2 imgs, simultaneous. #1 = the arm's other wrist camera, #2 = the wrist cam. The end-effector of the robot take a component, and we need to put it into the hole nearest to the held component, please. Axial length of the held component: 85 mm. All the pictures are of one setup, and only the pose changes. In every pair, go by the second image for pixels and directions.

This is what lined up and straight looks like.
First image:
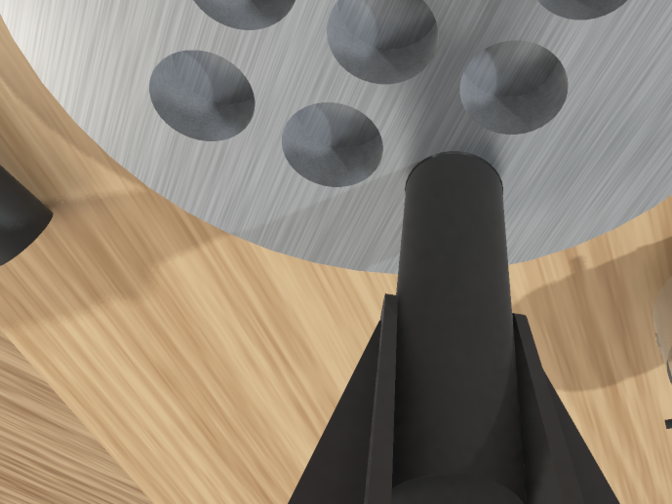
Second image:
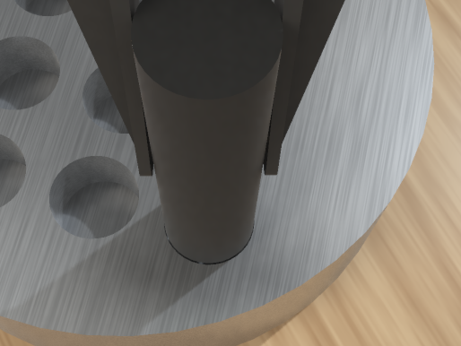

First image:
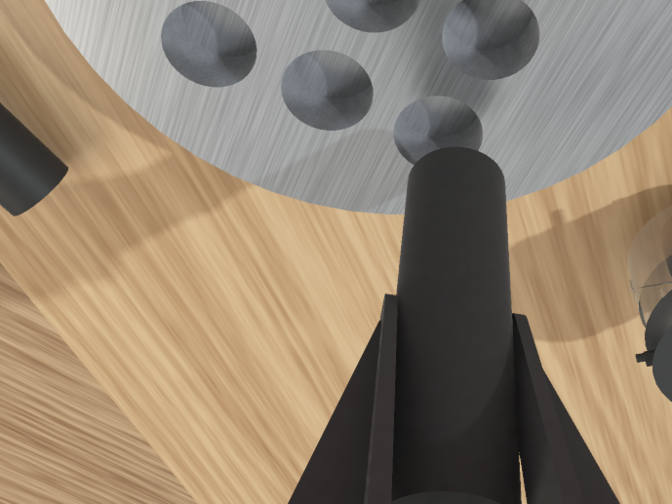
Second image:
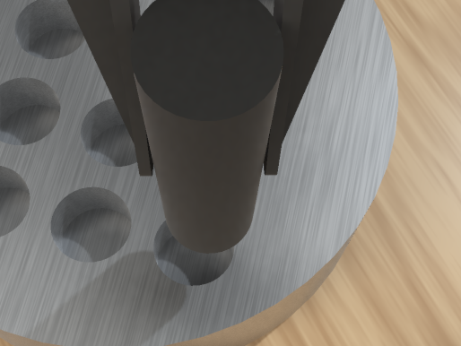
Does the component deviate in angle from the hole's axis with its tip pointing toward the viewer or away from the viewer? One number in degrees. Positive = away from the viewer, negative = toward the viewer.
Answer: 4

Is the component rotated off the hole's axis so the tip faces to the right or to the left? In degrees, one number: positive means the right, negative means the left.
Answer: 0

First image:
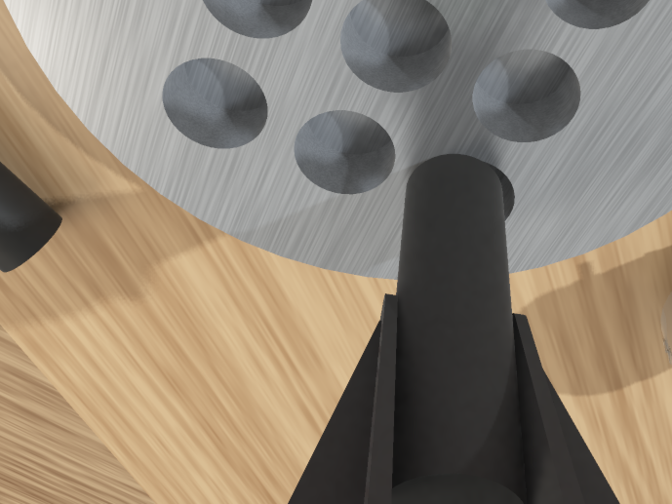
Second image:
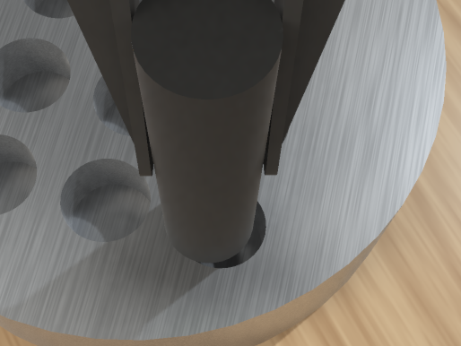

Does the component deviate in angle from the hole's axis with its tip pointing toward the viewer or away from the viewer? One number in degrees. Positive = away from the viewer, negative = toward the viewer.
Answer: 0

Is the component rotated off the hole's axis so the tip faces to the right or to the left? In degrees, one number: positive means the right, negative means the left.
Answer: 0

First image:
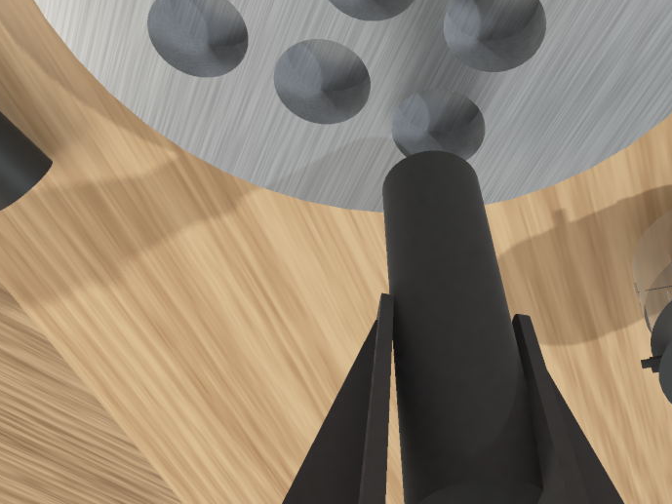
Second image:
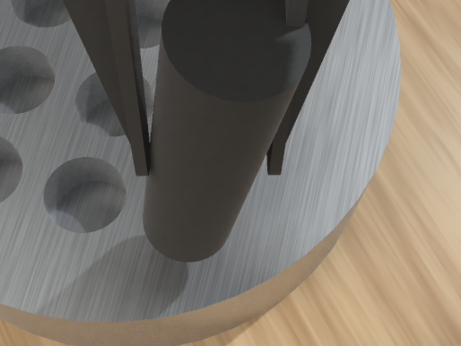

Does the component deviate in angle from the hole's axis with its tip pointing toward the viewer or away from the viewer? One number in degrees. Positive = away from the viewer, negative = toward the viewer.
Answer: 1

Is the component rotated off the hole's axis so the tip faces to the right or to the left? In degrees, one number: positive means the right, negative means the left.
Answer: -7
